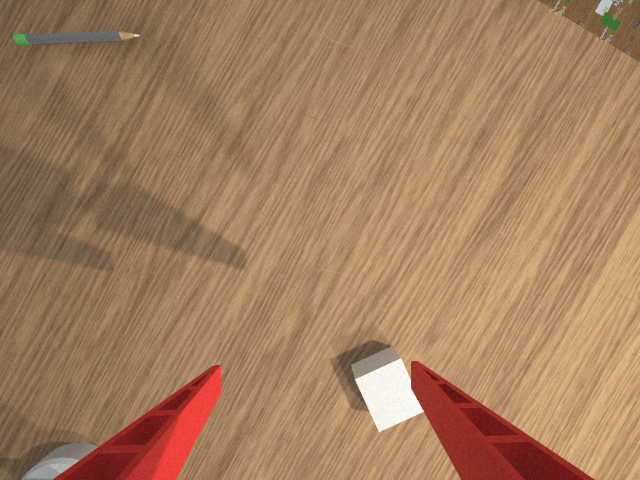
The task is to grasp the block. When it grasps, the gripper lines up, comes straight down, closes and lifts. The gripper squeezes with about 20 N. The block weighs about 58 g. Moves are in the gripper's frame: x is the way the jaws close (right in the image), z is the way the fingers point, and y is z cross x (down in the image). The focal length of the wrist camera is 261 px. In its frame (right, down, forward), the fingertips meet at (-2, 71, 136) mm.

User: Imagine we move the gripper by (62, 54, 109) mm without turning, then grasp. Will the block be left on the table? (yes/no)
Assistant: no

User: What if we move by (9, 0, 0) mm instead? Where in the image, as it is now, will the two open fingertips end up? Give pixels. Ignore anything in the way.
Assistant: (238, 378) and (428, 374)

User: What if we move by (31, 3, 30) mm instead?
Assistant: (286, 356) and (441, 353)

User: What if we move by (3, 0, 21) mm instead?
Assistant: (238, 358) and (402, 355)

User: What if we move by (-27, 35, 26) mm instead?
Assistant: (194, 411) and (353, 407)
